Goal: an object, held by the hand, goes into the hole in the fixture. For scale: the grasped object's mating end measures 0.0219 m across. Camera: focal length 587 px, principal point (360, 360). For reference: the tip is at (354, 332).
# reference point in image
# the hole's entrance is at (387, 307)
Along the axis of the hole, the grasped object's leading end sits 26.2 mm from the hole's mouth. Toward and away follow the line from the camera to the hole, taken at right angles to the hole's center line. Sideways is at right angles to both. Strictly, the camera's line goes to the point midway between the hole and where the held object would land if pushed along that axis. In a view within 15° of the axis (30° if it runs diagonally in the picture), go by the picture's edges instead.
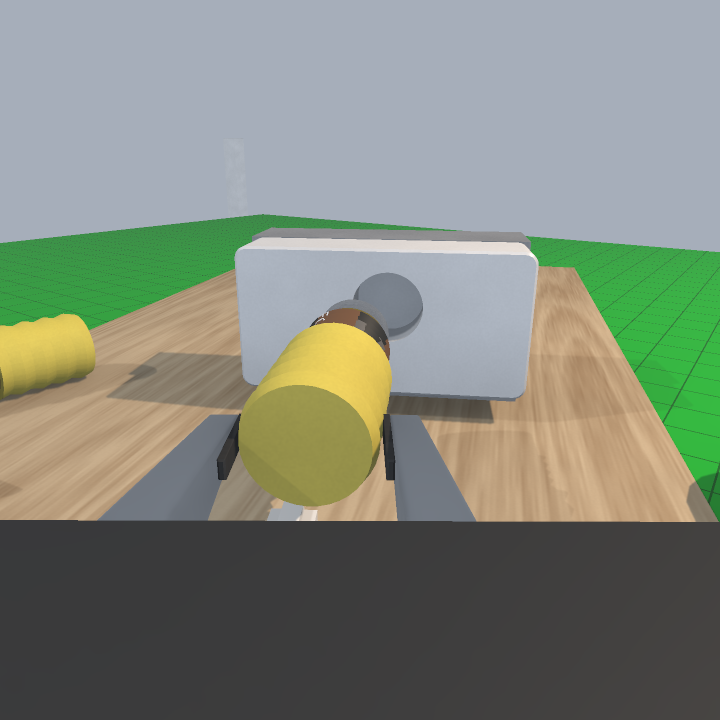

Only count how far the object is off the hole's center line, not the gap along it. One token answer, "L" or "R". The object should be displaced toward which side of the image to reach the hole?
R
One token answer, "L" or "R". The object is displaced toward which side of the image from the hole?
L
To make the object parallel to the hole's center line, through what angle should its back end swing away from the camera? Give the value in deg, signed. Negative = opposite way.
-1
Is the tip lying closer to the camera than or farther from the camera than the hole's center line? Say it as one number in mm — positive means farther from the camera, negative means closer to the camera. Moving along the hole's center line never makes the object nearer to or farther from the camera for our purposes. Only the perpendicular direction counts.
4
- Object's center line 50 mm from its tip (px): (326, 397)
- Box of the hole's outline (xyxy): [352, 272, 422, 341]
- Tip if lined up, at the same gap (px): (380, 328)
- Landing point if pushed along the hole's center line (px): (364, 311)
